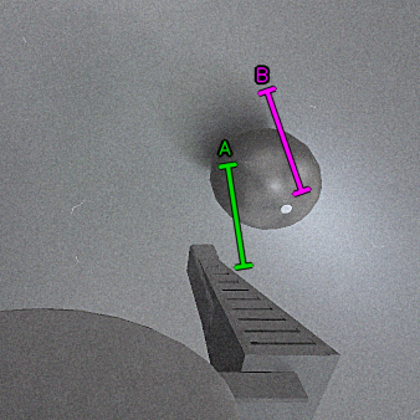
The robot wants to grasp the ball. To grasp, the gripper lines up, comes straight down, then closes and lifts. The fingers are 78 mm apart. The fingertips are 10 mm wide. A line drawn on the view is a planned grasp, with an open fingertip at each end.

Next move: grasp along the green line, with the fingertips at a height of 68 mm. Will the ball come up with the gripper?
No.
